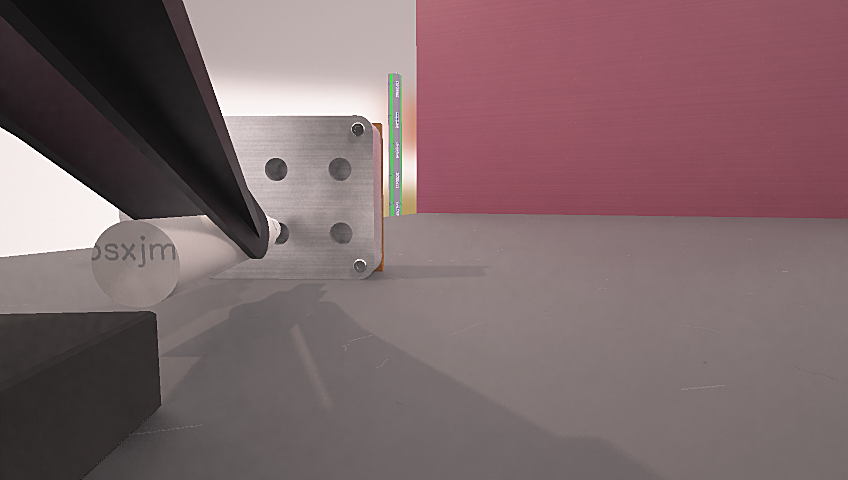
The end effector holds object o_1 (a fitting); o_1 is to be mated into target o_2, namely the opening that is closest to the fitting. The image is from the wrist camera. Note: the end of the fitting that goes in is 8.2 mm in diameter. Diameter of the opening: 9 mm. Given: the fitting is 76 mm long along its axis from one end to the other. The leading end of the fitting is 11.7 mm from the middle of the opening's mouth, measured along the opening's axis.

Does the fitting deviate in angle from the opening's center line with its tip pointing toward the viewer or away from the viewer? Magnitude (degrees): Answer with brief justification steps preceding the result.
Tip at (269, 228)
50 mm back along its center line: (201, 246)
If it were straight, that would be at (193, 243)
The difference has a component of 6.6 px toward the viewer
At about 3.77 px/mm, that's 6.6 / 3.77 = 1.8 mm
Its rear end leans asin(1.8 / 50) = 2° that way, so its tip points away from the viewer
So: 2 deg away

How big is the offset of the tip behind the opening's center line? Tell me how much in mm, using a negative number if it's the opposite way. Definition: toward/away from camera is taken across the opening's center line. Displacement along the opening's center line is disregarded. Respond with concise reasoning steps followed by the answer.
Tip at (269, 228), opening at (278, 233)
Gap along the axis ≈ 11.7 mm
Pushed straight in, it lands at (281, 226)
Its miss has a component of 4.9 px toward the viewer
Scale that way ≈ 2.5 px/mm
Offset = 4.9 / 2.5 = 2.0 mm
So: -2.0

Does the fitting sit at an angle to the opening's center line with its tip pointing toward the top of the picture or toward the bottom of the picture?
up

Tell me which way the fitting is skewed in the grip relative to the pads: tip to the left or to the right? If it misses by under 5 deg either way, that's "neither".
neither

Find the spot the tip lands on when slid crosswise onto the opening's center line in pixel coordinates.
(266, 236)
